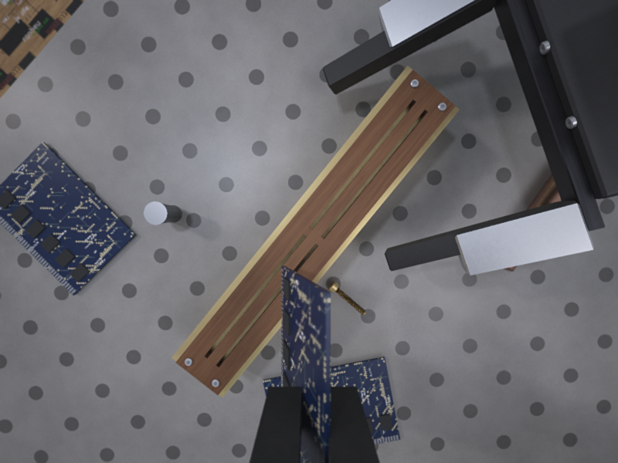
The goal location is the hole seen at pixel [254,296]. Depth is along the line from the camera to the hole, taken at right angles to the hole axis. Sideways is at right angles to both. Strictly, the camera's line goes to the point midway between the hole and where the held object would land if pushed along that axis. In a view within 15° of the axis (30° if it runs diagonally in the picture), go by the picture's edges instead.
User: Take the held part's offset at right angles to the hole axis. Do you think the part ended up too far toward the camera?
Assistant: No
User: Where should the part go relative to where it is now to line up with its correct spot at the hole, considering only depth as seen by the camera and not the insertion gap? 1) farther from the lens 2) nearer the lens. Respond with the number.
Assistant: 2
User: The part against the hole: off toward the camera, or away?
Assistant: away
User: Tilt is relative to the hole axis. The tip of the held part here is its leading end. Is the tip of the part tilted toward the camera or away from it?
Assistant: away
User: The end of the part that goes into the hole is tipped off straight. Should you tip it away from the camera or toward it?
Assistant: toward
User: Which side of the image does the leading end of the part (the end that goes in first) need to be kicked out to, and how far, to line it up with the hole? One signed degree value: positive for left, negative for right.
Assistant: -14°
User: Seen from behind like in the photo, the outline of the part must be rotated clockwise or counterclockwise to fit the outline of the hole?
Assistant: clockwise
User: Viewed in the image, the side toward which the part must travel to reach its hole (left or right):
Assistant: Left
